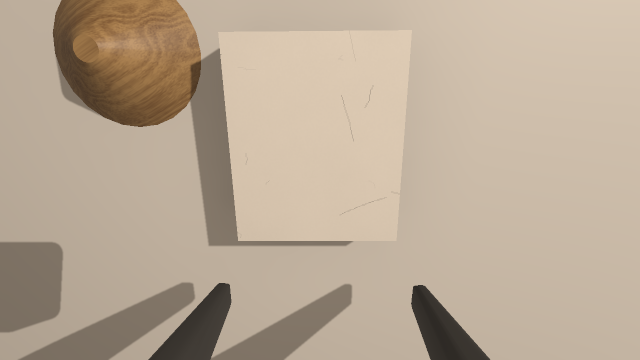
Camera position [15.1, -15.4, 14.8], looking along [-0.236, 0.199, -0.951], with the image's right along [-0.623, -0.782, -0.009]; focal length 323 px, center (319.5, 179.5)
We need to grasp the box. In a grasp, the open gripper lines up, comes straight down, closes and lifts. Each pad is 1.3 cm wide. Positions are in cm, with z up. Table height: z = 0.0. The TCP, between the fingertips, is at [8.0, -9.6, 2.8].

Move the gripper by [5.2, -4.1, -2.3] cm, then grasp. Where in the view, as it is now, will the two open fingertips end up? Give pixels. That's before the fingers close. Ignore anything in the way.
[231, 136] and [410, 138]

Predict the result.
It's held firmly, and lifts cleanly.
